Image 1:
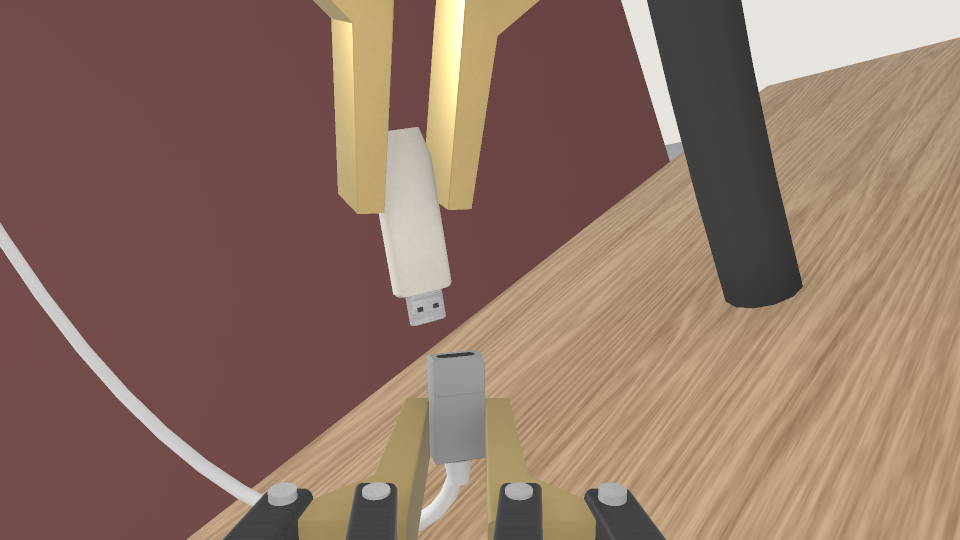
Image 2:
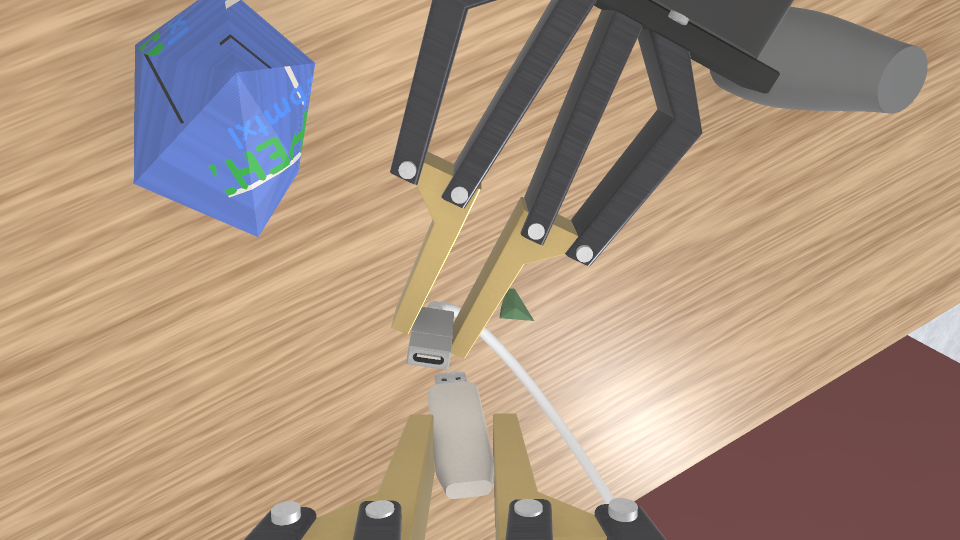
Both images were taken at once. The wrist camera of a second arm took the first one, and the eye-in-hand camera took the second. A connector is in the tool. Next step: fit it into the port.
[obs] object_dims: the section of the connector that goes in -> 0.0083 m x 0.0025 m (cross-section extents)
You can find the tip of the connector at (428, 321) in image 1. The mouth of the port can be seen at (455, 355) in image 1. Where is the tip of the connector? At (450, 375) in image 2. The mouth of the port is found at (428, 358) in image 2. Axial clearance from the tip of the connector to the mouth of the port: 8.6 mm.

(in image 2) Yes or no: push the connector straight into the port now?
No. Tilt the connector's back end 8 degrees left, pivoting on its tip. Turn it 11 degrees clockwise, as seen from its back end. Move the connector 6.3 mm left and 0.9 mm away from the camera. Then slide it straight in.
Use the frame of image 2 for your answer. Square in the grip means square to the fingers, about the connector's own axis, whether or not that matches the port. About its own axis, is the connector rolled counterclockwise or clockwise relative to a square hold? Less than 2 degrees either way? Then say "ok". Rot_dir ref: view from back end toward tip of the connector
ok
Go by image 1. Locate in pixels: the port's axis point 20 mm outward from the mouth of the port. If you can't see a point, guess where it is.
(453, 266)
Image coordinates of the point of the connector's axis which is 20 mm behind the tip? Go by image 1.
(413, 231)
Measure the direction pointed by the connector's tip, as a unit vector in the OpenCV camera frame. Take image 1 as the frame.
[0.15, 0.97, 0.19]
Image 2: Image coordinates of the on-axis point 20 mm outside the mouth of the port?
(422, 402)
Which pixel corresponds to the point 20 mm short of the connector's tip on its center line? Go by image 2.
(458, 424)
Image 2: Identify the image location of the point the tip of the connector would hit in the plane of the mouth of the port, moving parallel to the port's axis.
(451, 358)
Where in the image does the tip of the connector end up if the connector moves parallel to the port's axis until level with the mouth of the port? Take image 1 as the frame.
(429, 359)
